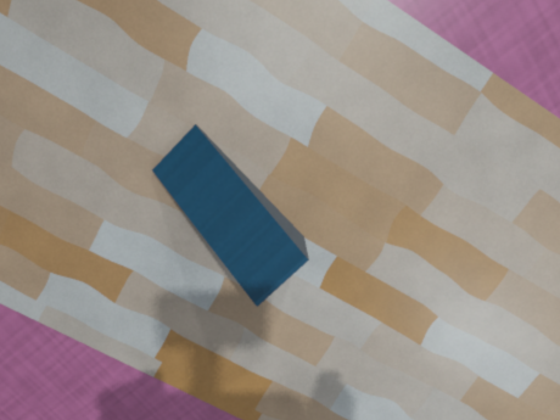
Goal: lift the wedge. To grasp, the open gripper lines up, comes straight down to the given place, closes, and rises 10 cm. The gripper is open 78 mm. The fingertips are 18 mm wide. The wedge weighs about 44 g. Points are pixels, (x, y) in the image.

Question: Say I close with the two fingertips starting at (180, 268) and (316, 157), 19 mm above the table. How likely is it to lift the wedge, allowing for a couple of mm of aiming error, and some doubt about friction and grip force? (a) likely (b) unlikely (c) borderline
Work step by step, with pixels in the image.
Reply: Way in: clear.
The fingers overlap it by 13 mm from their tips.
Width at the pads: 28 mm
Once gripped, the pads press on it head-on.
Weight: about 44 g
Center of mass: (243, 225), 3 mm horizontally from the middle of where it's gripped
The pads can hold that.
Answer: a
